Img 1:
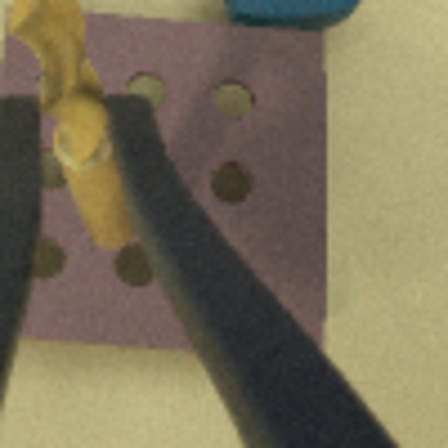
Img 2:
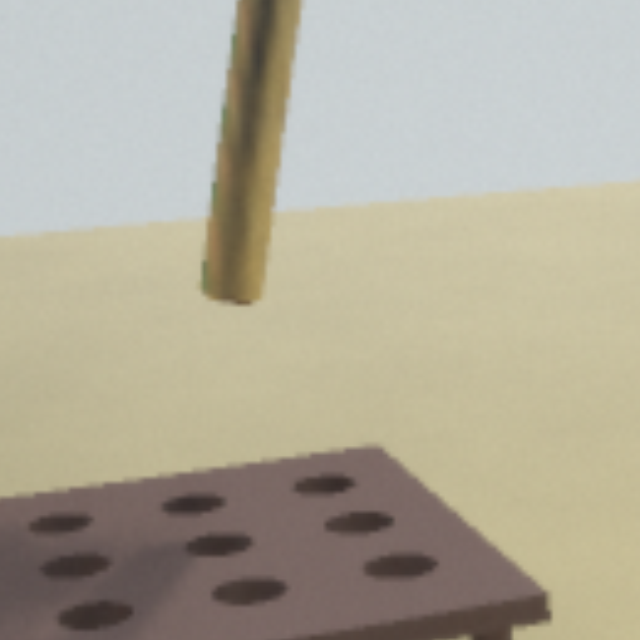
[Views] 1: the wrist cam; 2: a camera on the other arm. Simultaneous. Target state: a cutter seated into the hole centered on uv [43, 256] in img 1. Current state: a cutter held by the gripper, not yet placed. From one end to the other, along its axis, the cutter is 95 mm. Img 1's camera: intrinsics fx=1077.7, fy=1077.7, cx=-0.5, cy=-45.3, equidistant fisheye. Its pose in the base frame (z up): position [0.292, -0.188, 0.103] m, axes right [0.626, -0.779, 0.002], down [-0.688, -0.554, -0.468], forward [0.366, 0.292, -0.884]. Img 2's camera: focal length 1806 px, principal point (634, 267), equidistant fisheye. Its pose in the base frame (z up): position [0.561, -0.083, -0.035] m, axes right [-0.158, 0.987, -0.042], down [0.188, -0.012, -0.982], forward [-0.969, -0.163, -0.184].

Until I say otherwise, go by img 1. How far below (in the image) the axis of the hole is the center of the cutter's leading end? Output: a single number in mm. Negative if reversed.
+1
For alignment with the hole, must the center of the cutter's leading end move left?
Yes
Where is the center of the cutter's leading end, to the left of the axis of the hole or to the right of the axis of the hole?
Right
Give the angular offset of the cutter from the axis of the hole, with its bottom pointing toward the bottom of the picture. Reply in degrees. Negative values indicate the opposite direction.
+3.8
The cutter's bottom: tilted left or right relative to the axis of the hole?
Right
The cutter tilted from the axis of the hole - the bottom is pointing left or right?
Right
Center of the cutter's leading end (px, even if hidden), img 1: (112, 226)
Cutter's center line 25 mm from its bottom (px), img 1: (96, 179)
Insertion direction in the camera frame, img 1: [0.00, 0.47, 0.88]
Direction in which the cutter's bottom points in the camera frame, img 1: [0.19, 0.52, 0.84]
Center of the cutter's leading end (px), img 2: (230, 298)
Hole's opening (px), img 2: (323, 485)
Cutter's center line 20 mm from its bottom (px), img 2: (249, 151)
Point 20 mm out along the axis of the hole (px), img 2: (311, 345)
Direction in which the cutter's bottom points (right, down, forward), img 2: [-0.16, 0.98, 0.14]
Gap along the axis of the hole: 28 mm
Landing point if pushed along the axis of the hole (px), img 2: (249, 497)
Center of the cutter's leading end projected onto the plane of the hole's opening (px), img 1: (97, 259)
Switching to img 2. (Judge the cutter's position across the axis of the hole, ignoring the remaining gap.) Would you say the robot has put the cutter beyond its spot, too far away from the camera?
No
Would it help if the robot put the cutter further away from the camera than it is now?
Yes
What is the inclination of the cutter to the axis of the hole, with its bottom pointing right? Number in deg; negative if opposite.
-11.7
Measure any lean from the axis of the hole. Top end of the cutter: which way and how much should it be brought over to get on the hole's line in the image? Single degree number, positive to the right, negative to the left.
-11.7°
